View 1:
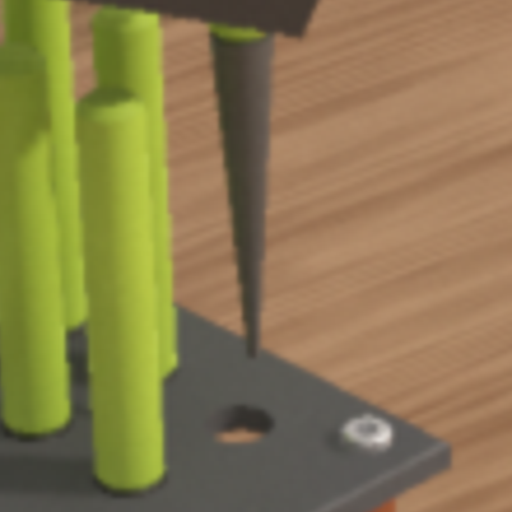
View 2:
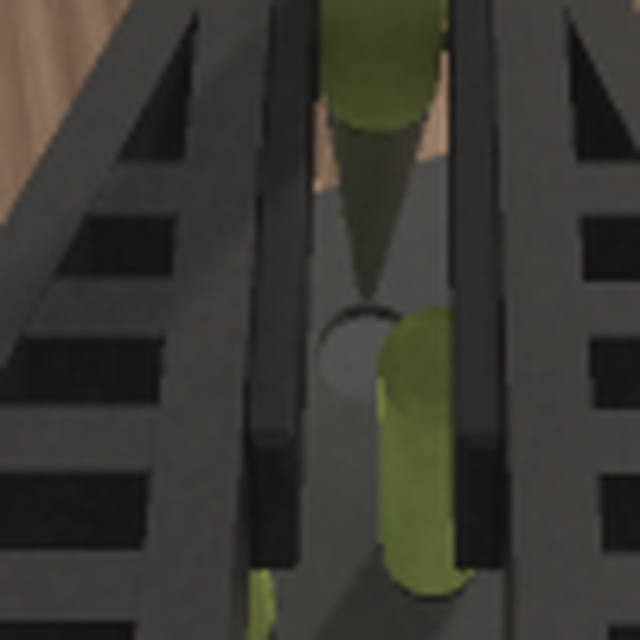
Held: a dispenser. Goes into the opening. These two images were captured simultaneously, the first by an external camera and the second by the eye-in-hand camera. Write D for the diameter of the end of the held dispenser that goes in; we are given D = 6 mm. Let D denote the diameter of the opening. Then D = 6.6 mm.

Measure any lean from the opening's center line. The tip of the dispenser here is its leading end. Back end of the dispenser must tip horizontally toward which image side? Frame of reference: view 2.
Left
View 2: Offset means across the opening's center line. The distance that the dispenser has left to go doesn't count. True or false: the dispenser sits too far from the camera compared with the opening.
True
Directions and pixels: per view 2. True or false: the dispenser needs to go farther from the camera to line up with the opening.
False
